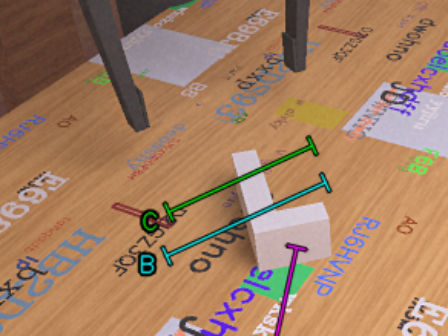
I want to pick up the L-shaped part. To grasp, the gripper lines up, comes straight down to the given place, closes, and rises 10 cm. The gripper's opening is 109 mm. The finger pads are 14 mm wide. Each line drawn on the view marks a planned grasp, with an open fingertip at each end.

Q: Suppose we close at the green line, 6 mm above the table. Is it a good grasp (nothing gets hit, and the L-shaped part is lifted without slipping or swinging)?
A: No.
